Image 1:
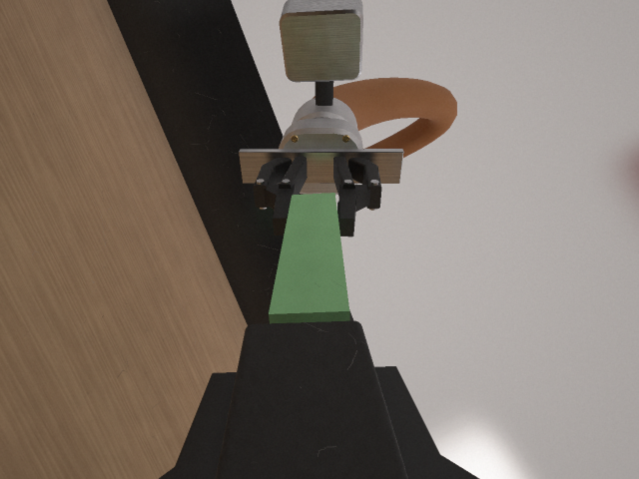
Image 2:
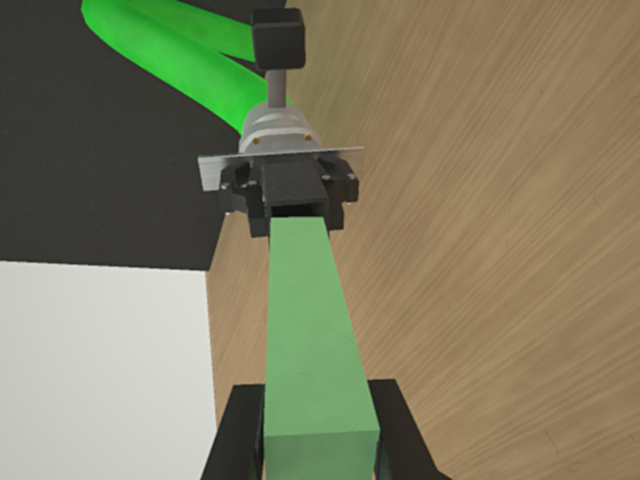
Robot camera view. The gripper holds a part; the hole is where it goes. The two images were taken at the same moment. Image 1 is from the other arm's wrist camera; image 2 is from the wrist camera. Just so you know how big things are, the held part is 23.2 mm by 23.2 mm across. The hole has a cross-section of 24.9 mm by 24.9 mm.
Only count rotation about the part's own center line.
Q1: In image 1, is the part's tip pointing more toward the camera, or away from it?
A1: Toward
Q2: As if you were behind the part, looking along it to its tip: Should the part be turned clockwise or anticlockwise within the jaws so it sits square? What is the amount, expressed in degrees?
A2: 3° anticlockwise
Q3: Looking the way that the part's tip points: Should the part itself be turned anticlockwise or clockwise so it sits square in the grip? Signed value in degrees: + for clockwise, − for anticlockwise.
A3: -3
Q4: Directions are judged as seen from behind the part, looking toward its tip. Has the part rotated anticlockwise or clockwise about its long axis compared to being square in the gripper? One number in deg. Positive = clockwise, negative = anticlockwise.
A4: +3
